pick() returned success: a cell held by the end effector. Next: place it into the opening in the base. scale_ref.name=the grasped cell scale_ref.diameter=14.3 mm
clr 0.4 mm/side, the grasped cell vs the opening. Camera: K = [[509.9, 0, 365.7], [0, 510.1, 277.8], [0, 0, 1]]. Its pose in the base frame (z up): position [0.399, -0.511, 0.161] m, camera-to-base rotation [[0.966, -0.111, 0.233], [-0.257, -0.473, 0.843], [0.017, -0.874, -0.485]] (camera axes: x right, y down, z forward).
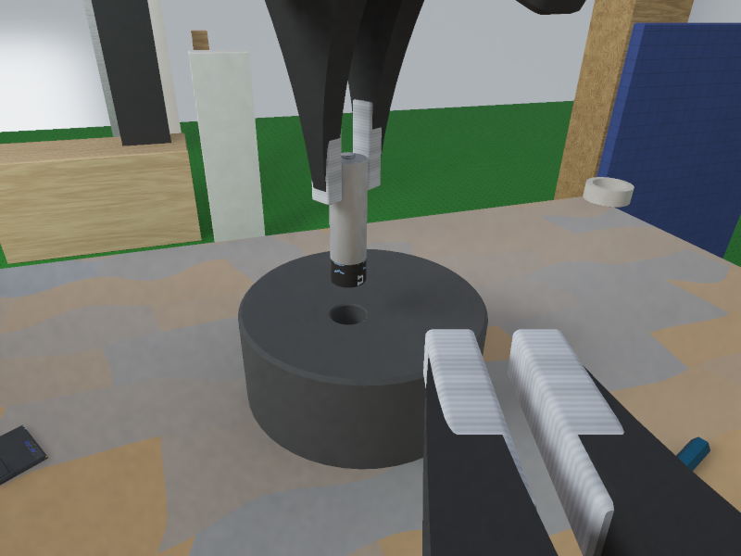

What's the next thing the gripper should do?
It's lined up and straight, so guide it straight in.
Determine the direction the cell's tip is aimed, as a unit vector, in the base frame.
[0.00, 0.00, -1.00]
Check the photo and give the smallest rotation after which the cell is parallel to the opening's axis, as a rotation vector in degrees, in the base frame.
[0, 0, 0]
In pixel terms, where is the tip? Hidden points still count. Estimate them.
(348, 279)
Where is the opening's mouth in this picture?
(348, 313)
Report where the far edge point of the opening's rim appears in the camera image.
(348, 304)
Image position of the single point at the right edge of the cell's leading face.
(366, 279)
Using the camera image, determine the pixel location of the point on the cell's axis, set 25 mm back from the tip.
(348, 222)
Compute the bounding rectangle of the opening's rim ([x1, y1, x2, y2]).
[330, 304, 366, 323]
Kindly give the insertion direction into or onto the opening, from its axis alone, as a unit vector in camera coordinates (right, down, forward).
[-0.02, 0.87, 0.49]
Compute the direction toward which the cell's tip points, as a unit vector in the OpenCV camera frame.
[-0.01, 0.87, 0.49]
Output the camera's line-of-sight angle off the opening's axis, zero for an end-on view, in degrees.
57
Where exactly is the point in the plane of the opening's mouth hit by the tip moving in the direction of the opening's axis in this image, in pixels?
(348, 314)
